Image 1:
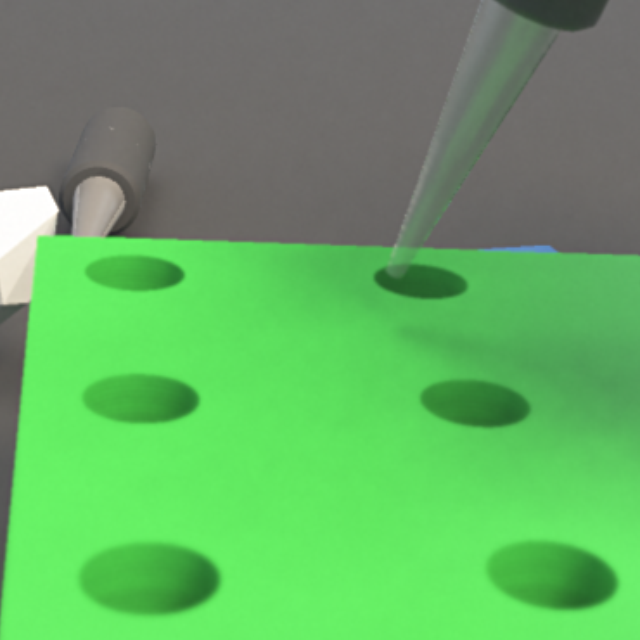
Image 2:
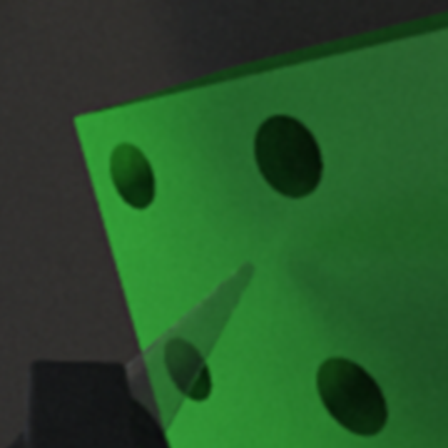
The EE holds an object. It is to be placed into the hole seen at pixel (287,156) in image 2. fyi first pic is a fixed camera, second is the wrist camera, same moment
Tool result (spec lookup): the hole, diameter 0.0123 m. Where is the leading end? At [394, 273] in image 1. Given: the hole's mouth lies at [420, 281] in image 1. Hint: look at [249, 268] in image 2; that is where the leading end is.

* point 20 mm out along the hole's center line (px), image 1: [436, 132]
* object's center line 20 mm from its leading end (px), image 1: [463, 133]
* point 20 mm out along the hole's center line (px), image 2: [182, 200]
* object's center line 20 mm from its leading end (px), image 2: [186, 345]
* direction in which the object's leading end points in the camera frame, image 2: [0.56, -0.44, 0.70]
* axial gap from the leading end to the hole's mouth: 6 mm
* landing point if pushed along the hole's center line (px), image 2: [279, 253]
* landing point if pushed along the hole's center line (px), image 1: [389, 323]

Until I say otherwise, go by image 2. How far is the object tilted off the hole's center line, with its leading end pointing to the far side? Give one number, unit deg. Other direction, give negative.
13.4

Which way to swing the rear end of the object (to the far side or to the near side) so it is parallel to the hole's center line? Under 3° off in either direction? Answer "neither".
far side

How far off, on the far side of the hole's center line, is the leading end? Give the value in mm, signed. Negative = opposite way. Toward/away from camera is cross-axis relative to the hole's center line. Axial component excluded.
10

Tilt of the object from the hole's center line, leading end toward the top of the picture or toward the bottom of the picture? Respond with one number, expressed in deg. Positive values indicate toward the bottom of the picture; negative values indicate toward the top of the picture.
-14.6

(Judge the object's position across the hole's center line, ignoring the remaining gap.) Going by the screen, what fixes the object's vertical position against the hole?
Bring it higher

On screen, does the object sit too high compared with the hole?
No
